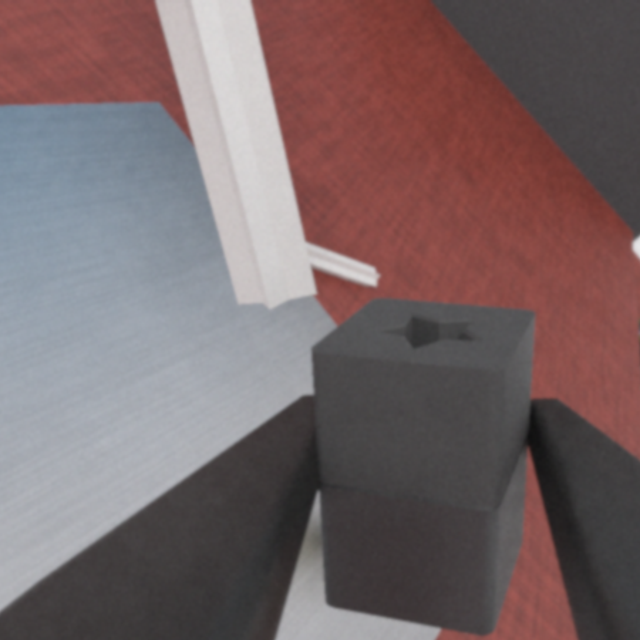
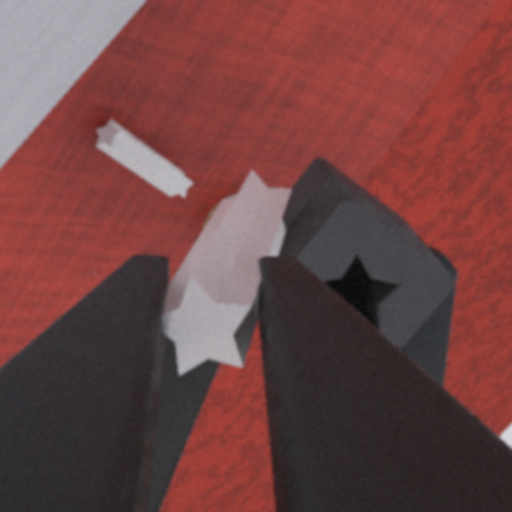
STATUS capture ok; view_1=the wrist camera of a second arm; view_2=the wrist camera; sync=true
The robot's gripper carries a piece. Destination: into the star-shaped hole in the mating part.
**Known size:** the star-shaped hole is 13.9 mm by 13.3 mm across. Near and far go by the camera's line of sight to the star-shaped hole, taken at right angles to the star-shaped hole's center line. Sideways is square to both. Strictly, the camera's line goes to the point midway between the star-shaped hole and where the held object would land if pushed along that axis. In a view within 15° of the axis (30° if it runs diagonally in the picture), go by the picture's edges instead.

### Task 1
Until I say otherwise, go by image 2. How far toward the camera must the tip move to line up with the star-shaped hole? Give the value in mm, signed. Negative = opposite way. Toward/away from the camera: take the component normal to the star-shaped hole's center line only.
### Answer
-20.9
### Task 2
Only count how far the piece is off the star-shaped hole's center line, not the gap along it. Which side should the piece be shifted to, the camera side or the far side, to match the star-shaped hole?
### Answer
The far side, 20.9 mm.
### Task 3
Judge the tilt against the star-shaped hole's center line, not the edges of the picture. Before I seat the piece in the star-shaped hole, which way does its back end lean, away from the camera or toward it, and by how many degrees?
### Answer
Toward the camera, by 4 degrees.
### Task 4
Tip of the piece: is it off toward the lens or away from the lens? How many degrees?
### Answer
Away from the lens, 4°
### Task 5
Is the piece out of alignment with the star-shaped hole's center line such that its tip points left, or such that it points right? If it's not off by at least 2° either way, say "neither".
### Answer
Right
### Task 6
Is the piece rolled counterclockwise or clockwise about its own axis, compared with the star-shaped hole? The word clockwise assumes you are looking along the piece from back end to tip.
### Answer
Counterclockwise
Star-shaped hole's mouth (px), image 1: [430, 329]
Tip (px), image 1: [280, 294]
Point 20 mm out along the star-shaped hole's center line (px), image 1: [431, 169]
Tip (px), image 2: [258, 205]
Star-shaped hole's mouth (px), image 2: [355, 297]
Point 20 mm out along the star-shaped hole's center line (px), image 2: [377, 342]
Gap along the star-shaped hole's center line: 1.9 mm
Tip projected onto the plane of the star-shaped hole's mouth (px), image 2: [258, 202]
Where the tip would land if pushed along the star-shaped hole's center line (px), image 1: [281, 308]
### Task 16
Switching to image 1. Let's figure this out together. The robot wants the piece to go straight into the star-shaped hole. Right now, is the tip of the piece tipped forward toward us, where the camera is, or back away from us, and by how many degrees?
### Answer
Back away from us, 2 degrees.
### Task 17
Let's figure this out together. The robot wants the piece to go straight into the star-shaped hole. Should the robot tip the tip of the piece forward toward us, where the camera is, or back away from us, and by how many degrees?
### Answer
Forward toward us, 2 degrees.
